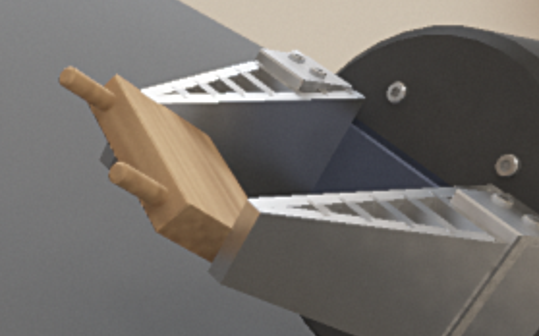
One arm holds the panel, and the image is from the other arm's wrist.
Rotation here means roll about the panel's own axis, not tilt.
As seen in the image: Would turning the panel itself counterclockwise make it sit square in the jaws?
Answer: yes
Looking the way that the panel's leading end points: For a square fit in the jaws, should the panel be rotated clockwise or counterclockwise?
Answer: clockwise
